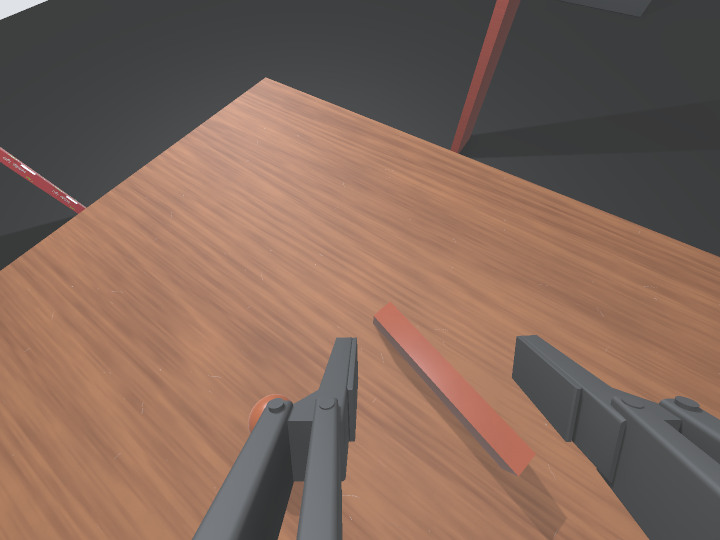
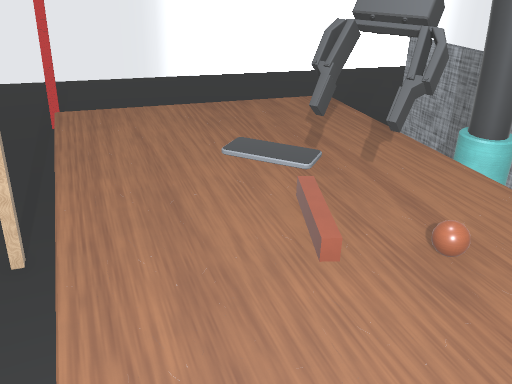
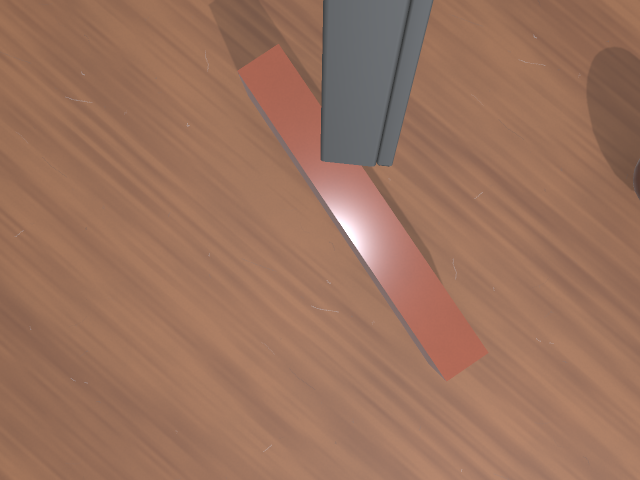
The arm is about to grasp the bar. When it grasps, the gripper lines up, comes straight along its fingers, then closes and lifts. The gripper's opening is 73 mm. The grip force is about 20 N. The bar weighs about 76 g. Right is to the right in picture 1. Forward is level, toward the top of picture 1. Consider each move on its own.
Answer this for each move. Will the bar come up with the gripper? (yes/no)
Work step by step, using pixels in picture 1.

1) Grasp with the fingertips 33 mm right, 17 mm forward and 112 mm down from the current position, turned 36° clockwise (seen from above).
Open fingertips: [407, 333] and [483, 385]
Their height above the table: 18 mm
Way in: a finger hits the bar at [487, 416].
Answer: no

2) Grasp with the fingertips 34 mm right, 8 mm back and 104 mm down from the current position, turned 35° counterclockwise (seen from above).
Open fingertips: [416, 420] and [484, 361]
Their height above the table: 26 mm
Way in: clear.
The fingers overlap it by 10 mm from their tips.
Width at the pads: 20 mm
Once gripped, the pads press on it head-on.
Weight: about 76 g
Center of mass: [441, 378]
The pads can hold that.
Answer: yes

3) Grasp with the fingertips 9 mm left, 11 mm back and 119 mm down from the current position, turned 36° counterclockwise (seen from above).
Open fingertips: [361, 423] and [428, 366]
Their height above the table: 11 mm
Way in: a finger hits the bar at [464, 385].
Answer: no
